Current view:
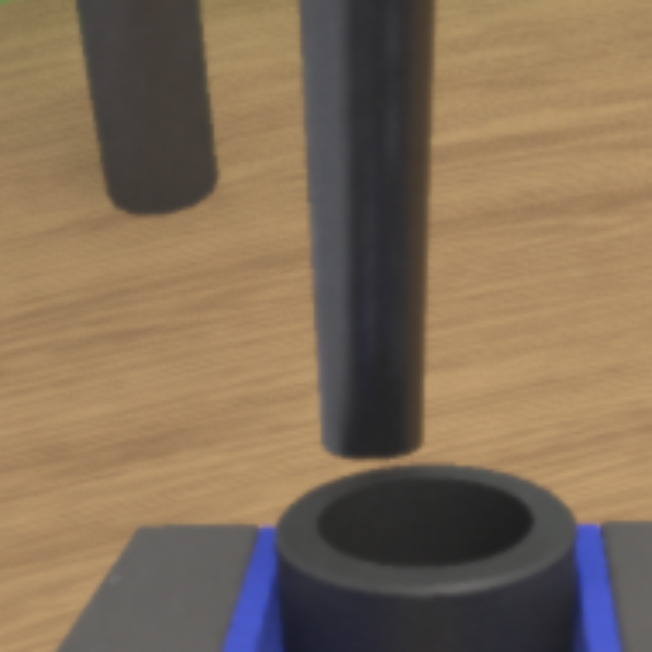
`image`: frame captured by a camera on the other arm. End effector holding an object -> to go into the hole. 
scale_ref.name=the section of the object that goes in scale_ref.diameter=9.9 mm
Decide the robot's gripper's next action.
Move the object 3.7 mm to the right and 14.3 mm toward the viewer. Then guide it straight in.
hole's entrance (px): (425, 519)
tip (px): (372, 442)
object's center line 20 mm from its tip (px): (368, 188)
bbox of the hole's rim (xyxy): [316, 477, 533, 567]
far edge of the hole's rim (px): (422, 477)
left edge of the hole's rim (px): (316, 523)
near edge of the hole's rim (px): (428, 567)
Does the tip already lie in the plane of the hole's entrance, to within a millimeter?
yes
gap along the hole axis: 0.2 mm
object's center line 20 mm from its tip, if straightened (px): (364, 188)
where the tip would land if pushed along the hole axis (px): (372, 445)
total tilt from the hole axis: 1°
